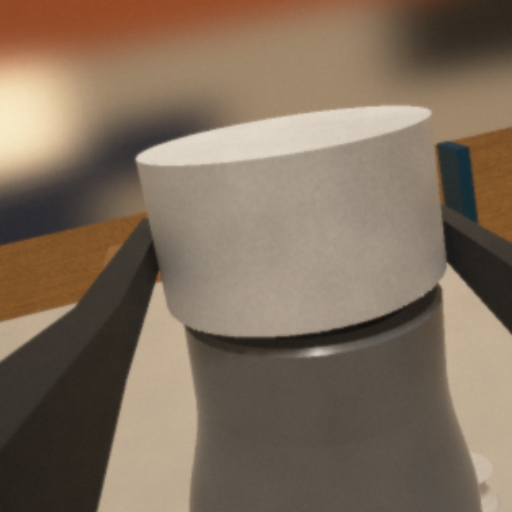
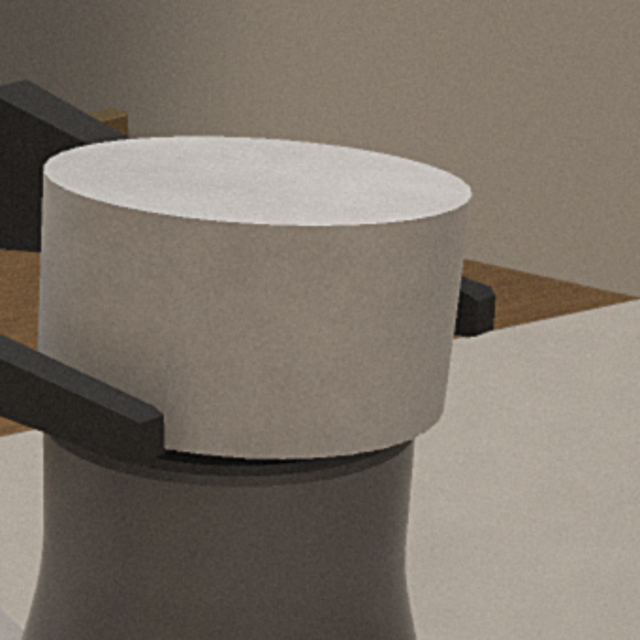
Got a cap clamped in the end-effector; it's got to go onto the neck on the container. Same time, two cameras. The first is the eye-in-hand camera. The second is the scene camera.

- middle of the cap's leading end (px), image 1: [305, 275]
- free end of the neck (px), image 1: [311, 292]
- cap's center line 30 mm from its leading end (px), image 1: [284, 137]
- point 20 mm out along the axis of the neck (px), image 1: [301, 201]
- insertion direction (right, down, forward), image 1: [0.11, 0.96, 0.24]
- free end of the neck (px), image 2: [228, 411]
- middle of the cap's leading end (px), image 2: [238, 390]
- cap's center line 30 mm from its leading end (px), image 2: [255, 184]
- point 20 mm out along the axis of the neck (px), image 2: [233, 278]
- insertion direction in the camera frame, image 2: [0.00, 0.90, 0.44]
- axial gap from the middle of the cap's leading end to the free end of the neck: 3 mm
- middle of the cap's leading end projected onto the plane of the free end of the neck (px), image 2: [237, 412]
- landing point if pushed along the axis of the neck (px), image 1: [307, 290]

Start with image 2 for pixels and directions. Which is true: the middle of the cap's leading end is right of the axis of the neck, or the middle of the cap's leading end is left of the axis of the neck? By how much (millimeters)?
right, 1 mm

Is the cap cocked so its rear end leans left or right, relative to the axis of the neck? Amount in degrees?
right, 2 deg

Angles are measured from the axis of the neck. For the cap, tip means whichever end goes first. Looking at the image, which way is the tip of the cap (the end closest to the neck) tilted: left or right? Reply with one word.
left

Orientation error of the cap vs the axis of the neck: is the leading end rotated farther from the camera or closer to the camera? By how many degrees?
closer, 1 deg

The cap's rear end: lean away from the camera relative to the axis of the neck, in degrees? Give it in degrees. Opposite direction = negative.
1
